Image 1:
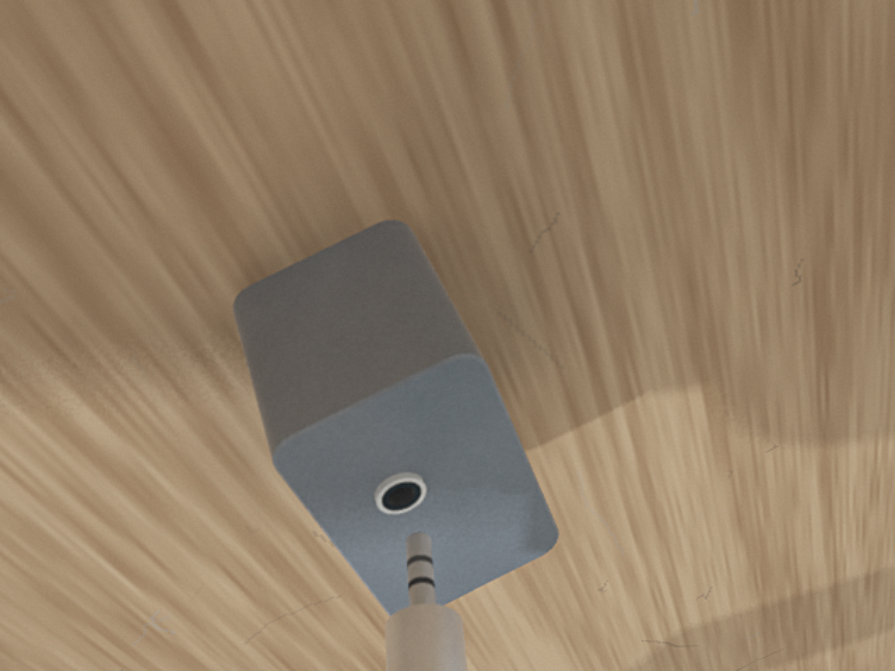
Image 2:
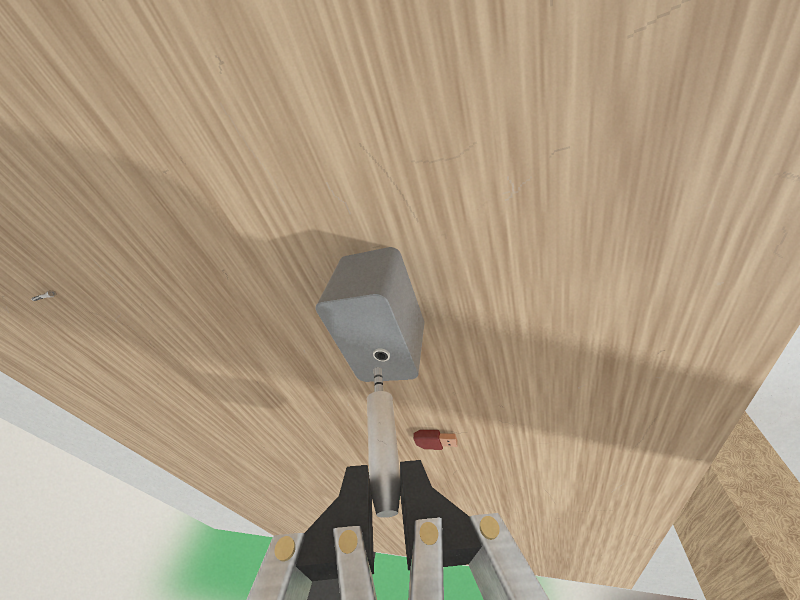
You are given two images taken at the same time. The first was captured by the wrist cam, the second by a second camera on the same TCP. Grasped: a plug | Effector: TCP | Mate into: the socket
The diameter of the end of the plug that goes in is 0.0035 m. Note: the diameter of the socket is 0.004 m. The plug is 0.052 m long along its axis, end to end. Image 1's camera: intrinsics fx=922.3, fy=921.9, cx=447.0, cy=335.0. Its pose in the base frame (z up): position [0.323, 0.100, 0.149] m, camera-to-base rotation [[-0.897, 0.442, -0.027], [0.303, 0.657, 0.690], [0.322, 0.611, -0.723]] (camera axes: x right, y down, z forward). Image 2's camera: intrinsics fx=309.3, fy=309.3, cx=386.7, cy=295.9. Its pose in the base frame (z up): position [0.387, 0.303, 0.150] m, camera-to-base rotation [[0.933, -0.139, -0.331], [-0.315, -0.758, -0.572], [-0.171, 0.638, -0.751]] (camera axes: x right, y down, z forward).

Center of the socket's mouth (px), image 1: (401, 496)
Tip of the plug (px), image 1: (418, 537)
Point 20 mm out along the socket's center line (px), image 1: (446, 610)
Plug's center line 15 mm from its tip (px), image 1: (424, 633)
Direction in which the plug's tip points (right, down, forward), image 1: [-0.08, -0.64, 0.76]
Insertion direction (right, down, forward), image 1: [-0.32, -0.61, 0.72]
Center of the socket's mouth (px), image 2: (381, 355)
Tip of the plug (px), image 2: (377, 368)
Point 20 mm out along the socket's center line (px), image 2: (371, 395)
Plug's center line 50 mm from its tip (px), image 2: (386, 505)
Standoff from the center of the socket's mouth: 7.4 mm
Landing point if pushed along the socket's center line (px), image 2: (380, 355)
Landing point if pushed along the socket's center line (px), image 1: (402, 498)
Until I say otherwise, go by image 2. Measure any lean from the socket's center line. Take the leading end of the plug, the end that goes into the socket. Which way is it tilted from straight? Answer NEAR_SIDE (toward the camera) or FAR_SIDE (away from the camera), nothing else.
FAR_SIDE
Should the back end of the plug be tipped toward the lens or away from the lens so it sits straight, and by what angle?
Away from the lens, 2°
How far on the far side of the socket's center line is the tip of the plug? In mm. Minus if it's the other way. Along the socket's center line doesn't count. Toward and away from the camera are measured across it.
-0.5
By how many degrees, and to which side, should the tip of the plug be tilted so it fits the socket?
14° to the right
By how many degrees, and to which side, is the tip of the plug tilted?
14° to the left
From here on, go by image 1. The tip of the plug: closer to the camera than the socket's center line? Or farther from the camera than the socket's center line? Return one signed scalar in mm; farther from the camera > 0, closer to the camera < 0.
0.6
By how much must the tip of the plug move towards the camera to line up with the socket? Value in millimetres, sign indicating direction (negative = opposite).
0.6
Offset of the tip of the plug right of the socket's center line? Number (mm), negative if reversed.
0.1
